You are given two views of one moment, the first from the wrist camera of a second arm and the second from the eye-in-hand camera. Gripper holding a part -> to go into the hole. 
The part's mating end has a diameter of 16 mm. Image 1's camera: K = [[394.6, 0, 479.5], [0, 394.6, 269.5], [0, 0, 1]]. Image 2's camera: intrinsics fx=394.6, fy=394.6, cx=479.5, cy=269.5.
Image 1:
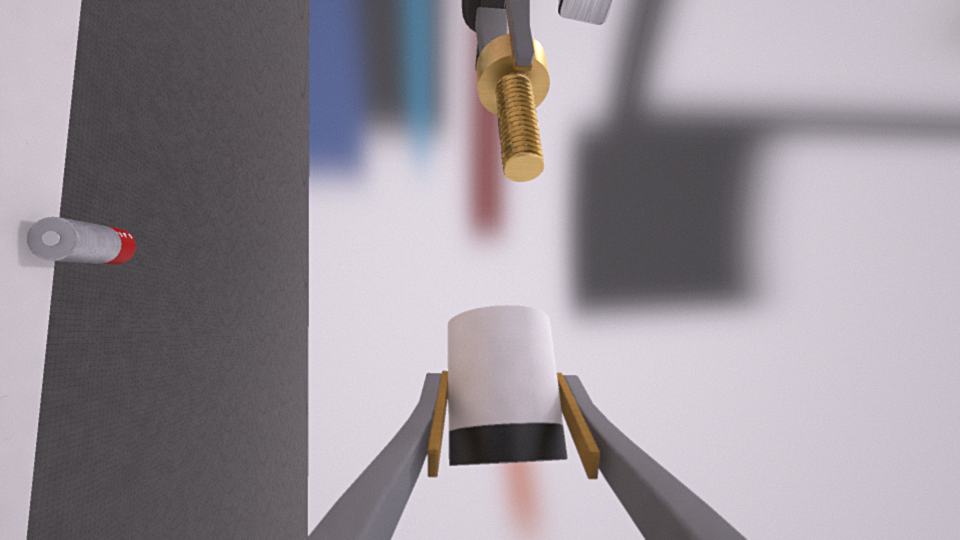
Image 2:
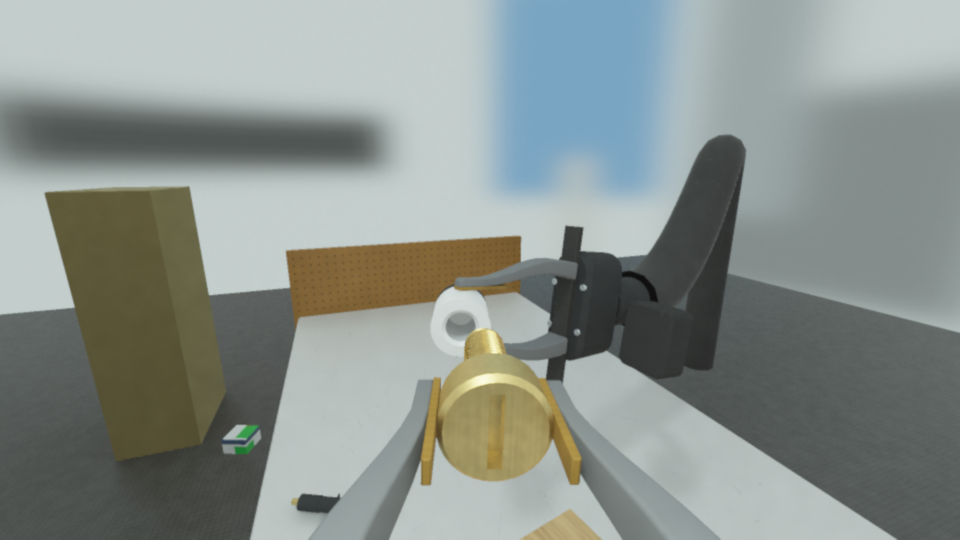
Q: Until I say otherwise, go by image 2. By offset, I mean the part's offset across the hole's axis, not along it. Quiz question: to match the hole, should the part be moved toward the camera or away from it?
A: Away from it

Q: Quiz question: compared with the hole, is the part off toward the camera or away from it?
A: Toward it

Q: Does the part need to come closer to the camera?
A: No.

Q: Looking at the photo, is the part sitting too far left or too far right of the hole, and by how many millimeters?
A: Too far right, 10.1 mm

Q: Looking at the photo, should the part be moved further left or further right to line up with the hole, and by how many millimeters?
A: Further left, 10.1 mm
